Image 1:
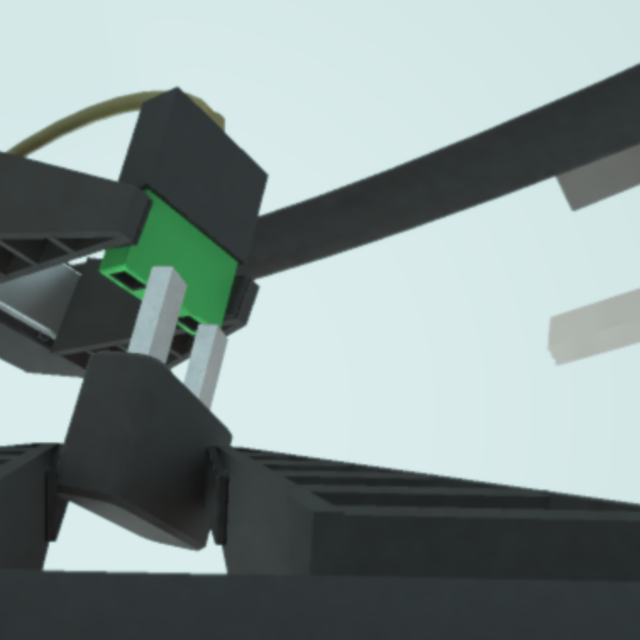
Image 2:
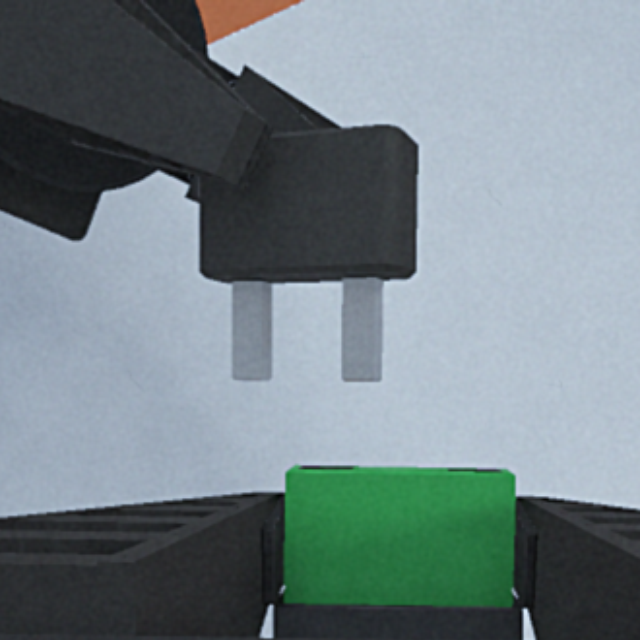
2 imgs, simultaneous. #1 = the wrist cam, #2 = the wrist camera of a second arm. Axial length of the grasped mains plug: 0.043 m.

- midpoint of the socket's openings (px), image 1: (161, 303)
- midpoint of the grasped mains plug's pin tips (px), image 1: (194, 303)
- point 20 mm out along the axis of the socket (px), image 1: (139, 381)
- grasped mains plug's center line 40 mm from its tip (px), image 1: (137, 510)
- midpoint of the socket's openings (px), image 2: (400, 468)
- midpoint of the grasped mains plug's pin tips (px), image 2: (305, 381)
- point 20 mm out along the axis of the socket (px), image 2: (402, 333)
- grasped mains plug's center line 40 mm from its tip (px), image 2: (307, 156)
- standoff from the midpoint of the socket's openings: 13 mm
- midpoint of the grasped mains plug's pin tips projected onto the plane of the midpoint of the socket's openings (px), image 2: (305, 453)
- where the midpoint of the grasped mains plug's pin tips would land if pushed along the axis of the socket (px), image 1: (210, 242)
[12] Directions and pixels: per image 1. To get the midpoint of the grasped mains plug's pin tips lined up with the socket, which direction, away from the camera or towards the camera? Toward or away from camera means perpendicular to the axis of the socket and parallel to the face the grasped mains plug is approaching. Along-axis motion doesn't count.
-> away
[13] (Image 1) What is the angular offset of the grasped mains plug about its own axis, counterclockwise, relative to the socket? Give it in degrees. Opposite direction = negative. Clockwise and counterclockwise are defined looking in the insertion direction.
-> -19
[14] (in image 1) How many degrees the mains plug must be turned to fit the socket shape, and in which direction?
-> 19° counterclockwise
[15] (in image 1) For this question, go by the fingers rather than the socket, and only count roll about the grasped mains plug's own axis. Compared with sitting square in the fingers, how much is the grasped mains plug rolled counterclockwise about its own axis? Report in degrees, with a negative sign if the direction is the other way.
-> 27
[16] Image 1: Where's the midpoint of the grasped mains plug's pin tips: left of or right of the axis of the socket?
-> right
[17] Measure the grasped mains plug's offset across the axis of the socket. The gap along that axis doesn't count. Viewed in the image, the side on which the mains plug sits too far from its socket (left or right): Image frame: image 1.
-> Right
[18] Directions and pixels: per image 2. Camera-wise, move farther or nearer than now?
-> Nearer
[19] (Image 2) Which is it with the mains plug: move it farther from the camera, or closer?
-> Move it closer to the camera, 31 mm.
